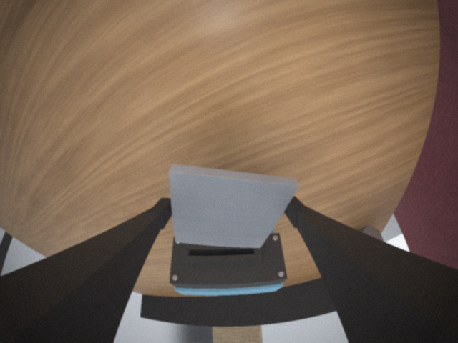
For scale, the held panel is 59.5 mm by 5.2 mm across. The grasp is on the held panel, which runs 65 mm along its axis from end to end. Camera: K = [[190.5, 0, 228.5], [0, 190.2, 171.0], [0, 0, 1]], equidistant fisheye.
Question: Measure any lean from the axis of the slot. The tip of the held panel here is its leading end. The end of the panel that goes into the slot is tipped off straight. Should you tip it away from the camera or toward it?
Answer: away

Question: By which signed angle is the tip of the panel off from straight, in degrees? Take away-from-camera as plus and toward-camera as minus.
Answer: -4°

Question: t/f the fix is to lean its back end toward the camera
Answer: true

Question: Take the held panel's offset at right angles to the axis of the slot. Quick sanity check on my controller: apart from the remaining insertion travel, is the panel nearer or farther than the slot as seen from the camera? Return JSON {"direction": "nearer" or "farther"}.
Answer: {"direction": "nearer"}

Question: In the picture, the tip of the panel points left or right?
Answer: left

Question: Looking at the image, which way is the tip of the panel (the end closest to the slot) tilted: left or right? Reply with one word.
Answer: left

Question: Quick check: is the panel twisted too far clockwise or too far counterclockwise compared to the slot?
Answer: clockwise
